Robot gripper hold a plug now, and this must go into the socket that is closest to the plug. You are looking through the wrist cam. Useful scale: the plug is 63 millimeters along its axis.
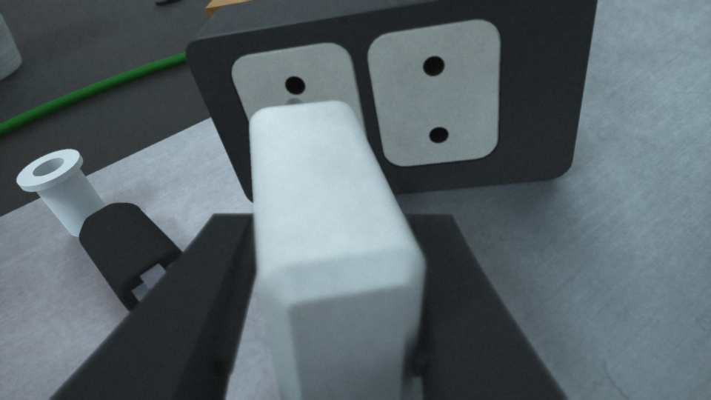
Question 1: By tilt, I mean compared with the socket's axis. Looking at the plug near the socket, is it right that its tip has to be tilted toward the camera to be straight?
Yes

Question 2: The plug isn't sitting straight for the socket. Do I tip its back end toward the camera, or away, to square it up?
Away

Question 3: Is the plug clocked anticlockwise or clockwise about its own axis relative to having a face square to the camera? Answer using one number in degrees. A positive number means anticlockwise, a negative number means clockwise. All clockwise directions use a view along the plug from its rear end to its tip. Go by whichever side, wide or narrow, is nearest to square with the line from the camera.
-6.2

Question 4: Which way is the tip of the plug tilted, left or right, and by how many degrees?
Left, 13.4 degrees

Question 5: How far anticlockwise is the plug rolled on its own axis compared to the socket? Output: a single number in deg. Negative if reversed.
-9.8

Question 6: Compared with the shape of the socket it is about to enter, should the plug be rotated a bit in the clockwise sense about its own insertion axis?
No
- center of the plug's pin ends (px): (298, 143)
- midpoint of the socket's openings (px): (304, 119)
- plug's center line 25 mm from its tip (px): (312, 204)
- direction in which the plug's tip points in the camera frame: [-0.21, -0.58, 0.79]
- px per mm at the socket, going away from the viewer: 3.3

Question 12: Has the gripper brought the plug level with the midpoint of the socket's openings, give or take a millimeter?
no
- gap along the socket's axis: 11.1 mm
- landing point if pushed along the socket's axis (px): (304, 118)
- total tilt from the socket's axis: 16.4°
